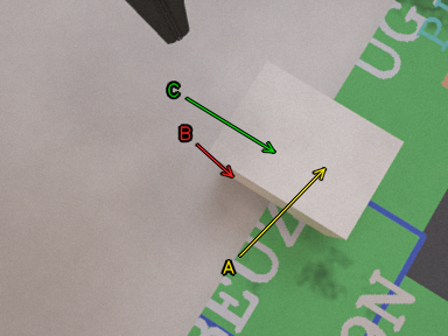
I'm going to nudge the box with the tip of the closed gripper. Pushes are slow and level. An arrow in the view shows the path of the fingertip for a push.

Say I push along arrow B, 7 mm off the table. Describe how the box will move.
It slides, and turns counterclockwise by about 10° (seen from above).
